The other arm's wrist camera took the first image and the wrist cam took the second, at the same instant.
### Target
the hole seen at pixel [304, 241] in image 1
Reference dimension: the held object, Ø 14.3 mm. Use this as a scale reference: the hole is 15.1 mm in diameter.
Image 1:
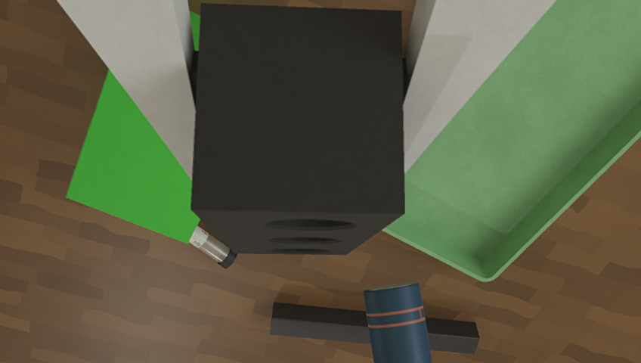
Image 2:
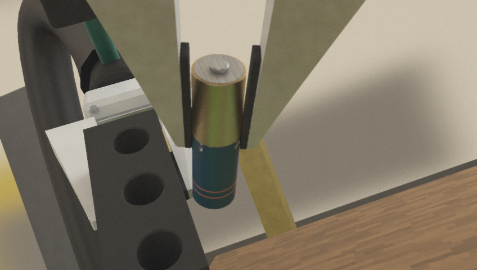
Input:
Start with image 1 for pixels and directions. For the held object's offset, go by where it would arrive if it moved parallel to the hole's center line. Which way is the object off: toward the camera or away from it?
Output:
Away from the camera, 23 mm.

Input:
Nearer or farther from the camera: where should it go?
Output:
nearer

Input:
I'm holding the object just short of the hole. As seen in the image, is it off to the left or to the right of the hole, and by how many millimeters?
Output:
To the right, 20 mm

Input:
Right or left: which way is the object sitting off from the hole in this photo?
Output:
right

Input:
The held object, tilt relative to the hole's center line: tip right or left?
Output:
left

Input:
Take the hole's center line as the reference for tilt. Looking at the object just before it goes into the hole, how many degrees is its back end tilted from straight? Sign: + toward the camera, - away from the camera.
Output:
-4°
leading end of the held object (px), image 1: (390, 286)
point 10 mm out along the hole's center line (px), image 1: (304, 287)
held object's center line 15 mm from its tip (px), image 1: (400, 346)
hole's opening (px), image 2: (143, 188)
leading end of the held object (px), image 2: (213, 192)
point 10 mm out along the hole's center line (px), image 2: (136, 170)
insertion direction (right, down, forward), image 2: [0.10, 0.72, 0.69]
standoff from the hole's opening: 9 mm
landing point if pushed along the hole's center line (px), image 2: (217, 209)
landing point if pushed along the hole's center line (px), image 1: (390, 249)

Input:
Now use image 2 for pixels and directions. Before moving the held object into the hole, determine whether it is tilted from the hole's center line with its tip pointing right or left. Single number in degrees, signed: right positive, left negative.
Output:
-9

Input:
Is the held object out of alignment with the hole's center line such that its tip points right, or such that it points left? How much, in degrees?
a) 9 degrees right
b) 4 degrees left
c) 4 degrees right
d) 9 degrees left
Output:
d
